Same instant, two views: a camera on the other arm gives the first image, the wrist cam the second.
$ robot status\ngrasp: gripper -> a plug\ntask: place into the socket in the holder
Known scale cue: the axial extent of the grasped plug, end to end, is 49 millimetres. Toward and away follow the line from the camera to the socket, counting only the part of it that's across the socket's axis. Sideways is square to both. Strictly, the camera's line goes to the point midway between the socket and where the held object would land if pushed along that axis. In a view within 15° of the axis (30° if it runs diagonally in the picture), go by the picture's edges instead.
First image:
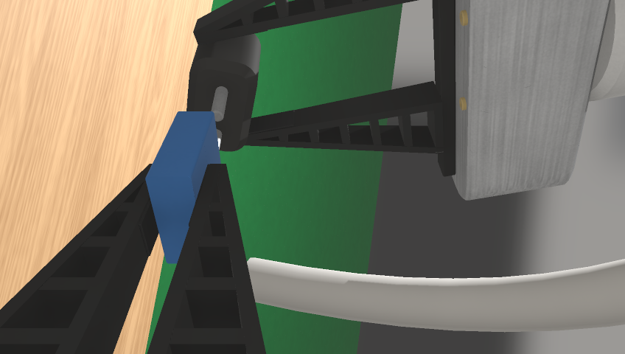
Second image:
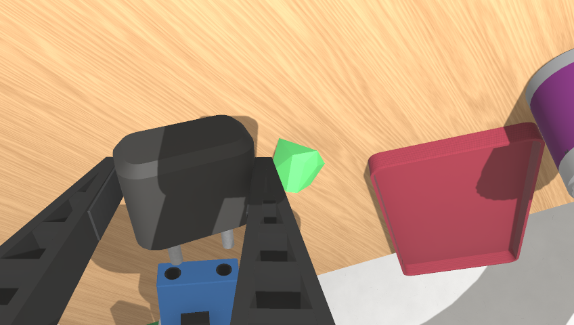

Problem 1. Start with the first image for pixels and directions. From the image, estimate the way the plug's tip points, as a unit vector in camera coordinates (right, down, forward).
[0.04, 0.67, -0.74]
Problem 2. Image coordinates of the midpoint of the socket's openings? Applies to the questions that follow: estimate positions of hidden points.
(202, 152)
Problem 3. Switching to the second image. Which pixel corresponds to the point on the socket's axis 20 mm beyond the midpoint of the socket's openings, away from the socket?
(197, 233)
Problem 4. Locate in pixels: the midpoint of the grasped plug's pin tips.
(203, 253)
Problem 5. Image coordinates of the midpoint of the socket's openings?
(198, 271)
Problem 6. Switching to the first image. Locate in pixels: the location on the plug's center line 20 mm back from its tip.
(220, 106)
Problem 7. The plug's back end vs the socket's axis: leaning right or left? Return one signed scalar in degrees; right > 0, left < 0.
-4
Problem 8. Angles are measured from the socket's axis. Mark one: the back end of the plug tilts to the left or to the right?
left
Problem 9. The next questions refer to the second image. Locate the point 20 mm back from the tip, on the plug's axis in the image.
(195, 211)
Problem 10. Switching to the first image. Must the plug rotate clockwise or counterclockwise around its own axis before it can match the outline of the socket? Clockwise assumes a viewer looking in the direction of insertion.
Clockwise
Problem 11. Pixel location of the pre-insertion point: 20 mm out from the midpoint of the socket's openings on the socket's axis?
(212, 122)
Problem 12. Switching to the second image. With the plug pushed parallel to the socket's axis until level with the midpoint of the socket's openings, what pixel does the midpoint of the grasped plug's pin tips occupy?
(203, 274)
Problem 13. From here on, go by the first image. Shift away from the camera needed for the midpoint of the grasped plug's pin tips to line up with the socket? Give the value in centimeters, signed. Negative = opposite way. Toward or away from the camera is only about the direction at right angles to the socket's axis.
-0.12
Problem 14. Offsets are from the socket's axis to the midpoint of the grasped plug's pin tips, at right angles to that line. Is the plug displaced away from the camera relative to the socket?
Yes
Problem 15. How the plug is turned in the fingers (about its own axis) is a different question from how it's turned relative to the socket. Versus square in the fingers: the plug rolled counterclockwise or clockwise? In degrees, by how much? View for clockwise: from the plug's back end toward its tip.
25 degrees counterclockwise
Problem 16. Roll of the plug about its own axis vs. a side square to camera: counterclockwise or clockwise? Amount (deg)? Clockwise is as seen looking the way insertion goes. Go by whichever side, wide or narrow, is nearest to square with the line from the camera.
3 degrees clockwise
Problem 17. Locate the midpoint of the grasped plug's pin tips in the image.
(213, 139)
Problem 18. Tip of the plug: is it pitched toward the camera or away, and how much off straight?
Away, 5°
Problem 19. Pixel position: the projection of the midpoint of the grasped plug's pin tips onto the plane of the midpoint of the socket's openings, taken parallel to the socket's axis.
(208, 157)
